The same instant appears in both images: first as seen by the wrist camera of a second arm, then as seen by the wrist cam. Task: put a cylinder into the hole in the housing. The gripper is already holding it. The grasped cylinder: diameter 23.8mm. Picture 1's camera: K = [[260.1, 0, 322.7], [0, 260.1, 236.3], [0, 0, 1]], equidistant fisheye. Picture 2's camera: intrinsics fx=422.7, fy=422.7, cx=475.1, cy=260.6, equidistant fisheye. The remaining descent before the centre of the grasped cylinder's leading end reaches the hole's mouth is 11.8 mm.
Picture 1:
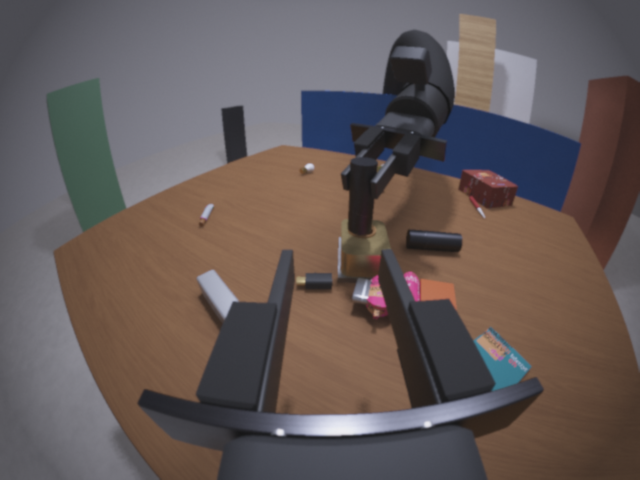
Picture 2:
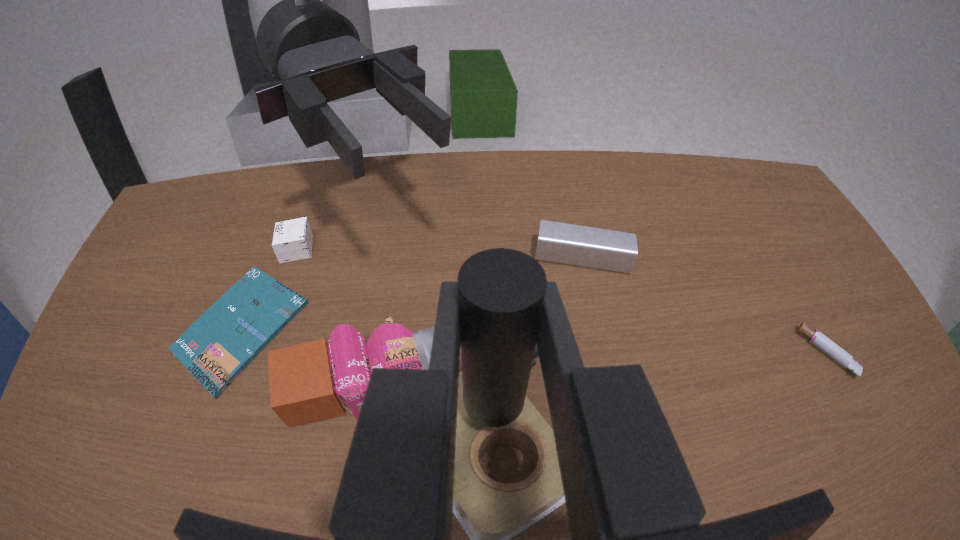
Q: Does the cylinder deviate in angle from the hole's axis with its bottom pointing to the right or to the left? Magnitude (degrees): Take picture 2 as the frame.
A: Right, 1°

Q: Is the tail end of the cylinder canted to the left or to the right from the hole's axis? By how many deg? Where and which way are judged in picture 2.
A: Left, 1°

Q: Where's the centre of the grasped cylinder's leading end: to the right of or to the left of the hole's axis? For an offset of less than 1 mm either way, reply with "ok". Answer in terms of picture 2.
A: Left

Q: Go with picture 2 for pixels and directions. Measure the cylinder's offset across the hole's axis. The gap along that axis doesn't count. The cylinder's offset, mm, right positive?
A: -9.2 mm

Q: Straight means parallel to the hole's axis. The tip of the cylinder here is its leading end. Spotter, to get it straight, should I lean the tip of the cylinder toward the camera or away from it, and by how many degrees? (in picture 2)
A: Away from the camera, 2°

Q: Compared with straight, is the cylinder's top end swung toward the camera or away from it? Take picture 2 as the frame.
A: The top end is swung away from the camera.

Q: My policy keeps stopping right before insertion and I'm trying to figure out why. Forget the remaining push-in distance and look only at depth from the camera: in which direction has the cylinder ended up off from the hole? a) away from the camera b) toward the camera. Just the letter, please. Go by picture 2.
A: a

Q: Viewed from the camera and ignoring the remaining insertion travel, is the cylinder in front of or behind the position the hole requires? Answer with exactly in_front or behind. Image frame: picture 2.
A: behind
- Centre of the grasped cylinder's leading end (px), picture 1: [359, 228]
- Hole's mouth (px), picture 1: [362, 228]
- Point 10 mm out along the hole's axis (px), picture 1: [362, 220]
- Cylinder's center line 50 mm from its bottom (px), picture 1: [362, 180]
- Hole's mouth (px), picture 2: [508, 453]
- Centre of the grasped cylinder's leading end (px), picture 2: [493, 399]
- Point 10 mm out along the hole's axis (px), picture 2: [510, 445]
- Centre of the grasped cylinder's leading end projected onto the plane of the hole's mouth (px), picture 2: [492, 412]
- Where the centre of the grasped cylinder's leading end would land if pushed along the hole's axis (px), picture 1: [358, 238]
